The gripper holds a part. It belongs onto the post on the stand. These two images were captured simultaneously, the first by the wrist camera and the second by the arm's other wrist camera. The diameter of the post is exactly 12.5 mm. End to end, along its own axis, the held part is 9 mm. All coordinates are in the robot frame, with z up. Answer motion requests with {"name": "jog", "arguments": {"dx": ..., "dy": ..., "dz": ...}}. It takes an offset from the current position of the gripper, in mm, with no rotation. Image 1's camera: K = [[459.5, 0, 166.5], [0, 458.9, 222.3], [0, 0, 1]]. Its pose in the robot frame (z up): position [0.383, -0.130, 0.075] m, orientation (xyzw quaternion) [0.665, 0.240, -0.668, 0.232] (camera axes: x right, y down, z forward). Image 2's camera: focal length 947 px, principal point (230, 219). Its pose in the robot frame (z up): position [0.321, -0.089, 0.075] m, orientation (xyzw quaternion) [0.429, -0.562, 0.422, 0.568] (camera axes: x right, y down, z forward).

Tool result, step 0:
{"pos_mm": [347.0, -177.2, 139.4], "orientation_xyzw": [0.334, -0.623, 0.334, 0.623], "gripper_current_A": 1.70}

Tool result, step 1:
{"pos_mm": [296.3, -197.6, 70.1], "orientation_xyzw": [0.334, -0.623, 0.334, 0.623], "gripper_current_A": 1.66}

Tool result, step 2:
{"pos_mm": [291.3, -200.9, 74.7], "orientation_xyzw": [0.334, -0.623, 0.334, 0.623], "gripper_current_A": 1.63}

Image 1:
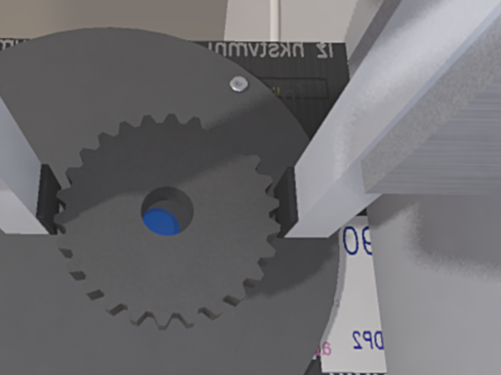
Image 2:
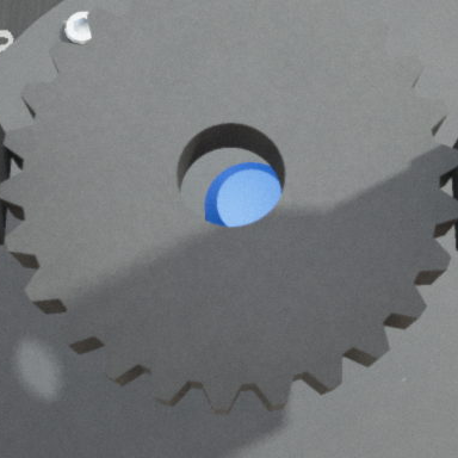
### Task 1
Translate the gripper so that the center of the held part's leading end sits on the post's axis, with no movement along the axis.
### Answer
{"name": "jog", "arguments": {"dx": 0.2, "dy": -0.2, "dz": 2.8}}
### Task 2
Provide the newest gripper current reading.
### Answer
1.63 A
